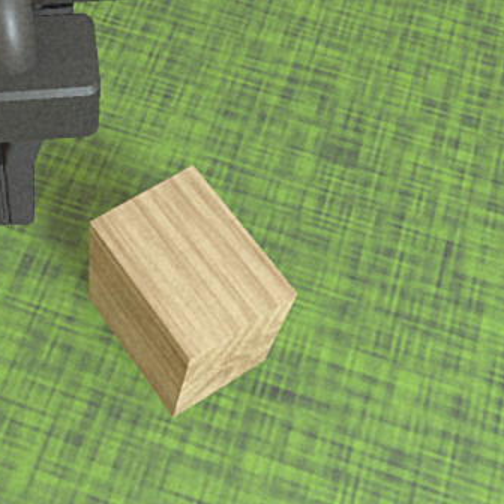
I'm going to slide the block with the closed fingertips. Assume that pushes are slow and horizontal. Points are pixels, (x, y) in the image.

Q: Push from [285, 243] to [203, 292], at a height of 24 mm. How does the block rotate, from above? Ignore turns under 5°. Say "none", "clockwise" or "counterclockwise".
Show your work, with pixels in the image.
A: In the image, it goes mostly left.
The center of mass is at [182, 295]. Projected to the push's height, it's at [180, 305].
The push's line passes through the center of mass.
Pushing left, through the center of mass, slides it with almost no turn.
Answer: none
